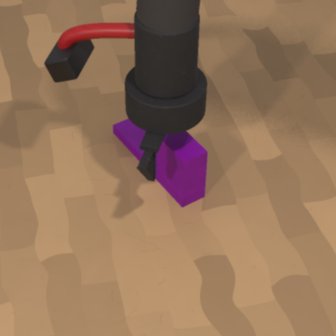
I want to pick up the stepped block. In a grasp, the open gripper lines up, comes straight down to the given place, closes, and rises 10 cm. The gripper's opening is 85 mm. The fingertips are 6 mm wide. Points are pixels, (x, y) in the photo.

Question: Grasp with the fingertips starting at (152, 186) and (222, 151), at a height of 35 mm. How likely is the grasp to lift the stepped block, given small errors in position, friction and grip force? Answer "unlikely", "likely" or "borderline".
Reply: likely
